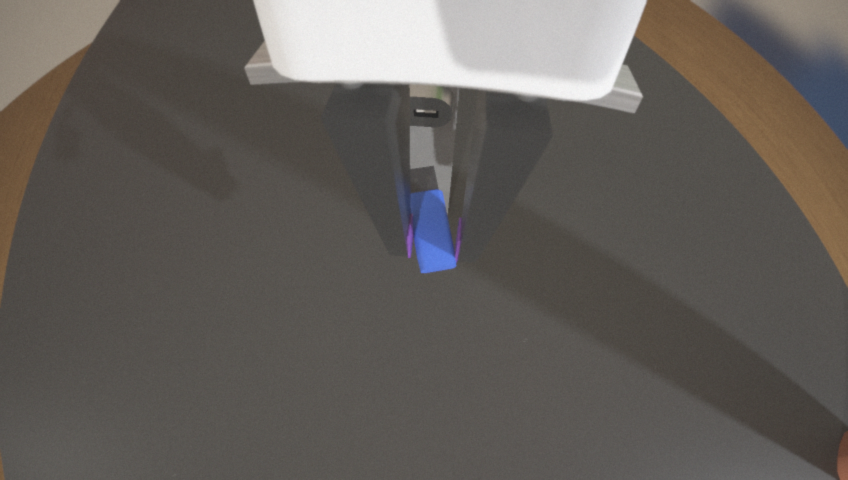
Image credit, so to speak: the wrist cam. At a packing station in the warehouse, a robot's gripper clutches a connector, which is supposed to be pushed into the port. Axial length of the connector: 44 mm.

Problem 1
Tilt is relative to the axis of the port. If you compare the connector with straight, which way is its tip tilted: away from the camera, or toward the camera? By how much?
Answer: Toward the camera, 12 degrees
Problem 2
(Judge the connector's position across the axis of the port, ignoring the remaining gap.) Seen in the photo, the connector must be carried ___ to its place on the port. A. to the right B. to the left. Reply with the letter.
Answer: B
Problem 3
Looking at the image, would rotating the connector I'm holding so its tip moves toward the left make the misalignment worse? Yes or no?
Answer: Yes
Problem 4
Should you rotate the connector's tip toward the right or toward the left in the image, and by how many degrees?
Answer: Toward the right, 17°
